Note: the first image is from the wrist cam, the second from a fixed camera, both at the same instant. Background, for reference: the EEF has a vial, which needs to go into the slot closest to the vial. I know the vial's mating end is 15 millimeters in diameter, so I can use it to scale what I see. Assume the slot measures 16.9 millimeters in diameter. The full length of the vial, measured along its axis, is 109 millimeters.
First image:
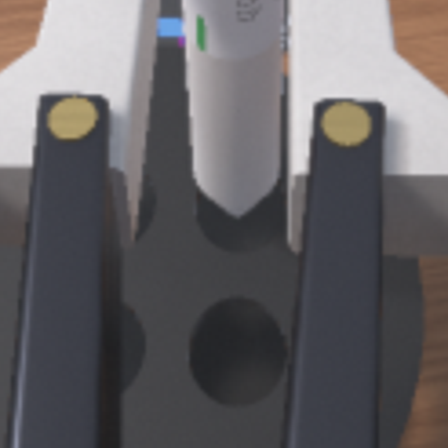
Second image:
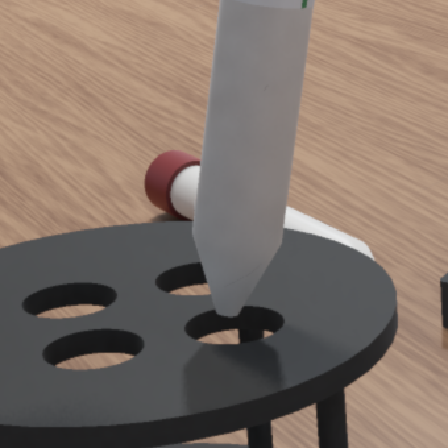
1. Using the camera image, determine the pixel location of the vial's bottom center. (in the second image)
[227, 312]
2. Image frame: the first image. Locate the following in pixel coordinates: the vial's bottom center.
[237, 206]
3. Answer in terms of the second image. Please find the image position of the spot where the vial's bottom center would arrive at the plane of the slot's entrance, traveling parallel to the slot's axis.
[228, 324]
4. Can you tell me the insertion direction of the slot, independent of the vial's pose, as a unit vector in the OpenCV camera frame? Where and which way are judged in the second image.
[0.07, 0.94, 0.33]
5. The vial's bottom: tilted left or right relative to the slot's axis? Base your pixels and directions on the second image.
Left
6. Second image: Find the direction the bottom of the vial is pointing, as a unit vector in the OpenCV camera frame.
[-0.13, 0.94, 0.30]
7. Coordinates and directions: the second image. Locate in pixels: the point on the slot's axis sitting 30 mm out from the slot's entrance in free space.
[219, 154]
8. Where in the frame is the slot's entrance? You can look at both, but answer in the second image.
[234, 324]
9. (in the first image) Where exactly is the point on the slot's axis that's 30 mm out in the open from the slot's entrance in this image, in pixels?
[234, 143]
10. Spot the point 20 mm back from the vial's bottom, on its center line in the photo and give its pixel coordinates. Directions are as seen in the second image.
[241, 199]
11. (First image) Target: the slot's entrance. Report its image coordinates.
[241, 205]
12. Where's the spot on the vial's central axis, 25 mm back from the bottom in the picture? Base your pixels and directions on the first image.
[235, 127]
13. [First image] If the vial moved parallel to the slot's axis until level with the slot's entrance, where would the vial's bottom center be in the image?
[238, 210]
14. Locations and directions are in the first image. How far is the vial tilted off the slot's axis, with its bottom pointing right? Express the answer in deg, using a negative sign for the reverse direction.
-3
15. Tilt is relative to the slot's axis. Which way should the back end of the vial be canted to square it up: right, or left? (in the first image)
It should be canted left.
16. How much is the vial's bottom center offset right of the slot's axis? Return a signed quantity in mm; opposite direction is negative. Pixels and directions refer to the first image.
-0.7
